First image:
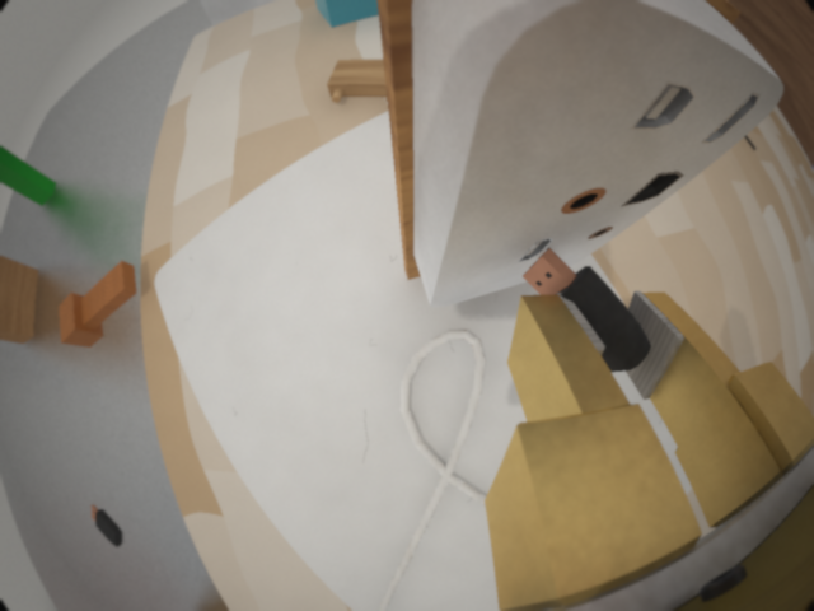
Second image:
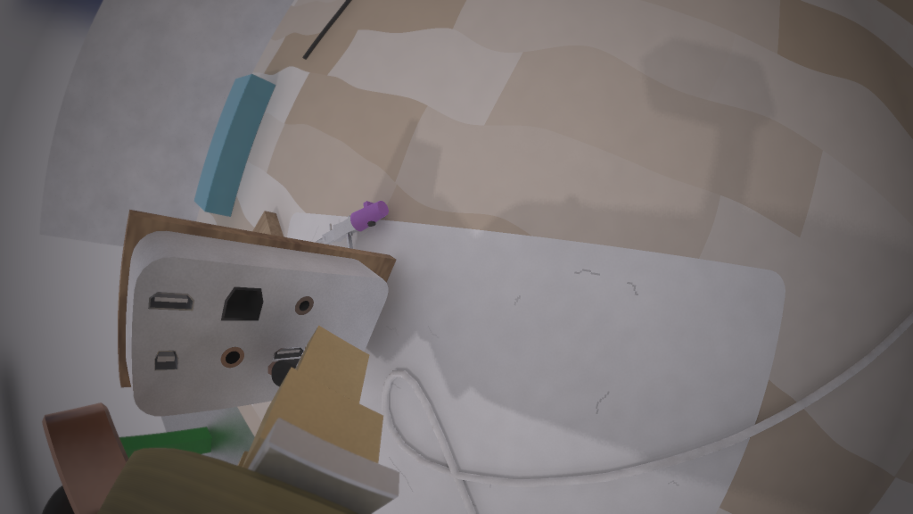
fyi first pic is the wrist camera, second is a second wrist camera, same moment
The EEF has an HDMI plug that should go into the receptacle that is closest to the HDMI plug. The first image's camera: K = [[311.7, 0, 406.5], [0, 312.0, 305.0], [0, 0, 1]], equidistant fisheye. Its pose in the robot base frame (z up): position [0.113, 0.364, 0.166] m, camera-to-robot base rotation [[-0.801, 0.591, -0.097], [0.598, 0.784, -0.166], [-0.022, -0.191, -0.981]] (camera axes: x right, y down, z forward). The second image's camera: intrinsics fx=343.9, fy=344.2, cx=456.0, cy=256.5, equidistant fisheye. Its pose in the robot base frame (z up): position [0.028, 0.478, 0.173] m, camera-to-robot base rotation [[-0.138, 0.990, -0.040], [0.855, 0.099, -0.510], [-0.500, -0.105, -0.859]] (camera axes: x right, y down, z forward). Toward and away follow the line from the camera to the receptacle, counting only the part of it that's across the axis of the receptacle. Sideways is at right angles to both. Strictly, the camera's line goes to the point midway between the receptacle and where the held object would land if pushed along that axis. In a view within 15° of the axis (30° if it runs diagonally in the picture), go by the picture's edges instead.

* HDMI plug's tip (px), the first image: (536, 260)
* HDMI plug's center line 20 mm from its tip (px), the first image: (592, 320)
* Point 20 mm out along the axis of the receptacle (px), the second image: (315, 384)
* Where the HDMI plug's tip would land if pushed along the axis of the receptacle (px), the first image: (530, 246)
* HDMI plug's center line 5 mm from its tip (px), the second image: (288, 369)

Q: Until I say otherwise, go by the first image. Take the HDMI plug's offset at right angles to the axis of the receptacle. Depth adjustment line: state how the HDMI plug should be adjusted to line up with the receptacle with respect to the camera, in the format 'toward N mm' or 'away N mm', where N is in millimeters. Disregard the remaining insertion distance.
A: away 5.7 mm

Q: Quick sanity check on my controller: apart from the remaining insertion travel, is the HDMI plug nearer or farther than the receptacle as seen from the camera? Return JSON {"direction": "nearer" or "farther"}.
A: {"direction": "nearer"}
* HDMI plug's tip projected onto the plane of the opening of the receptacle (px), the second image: (278, 360)
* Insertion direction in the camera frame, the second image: [-0.75, -0.44, 0.49]

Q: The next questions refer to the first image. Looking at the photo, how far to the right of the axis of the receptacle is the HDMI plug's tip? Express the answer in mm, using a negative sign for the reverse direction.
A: -1.0

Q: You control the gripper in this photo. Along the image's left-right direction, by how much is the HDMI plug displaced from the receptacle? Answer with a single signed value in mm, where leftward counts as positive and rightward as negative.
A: +1.0 mm

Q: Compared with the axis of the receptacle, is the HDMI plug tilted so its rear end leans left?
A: No

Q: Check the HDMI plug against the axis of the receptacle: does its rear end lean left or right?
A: Right
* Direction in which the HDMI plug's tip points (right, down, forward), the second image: [-0.84, 0.02, 0.54]
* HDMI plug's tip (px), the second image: (282, 366)

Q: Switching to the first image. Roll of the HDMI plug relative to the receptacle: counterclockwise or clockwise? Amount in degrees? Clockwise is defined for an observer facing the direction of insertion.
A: 0°
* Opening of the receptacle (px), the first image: (536, 250)
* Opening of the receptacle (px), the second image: (289, 353)
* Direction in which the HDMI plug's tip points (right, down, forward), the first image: [-0.68, -0.70, 0.19]
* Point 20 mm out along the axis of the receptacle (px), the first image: (563, 324)

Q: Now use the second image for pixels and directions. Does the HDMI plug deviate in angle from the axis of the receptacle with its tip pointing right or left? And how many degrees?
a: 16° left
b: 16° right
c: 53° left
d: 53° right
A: a

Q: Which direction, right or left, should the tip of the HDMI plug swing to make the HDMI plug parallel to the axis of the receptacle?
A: Right
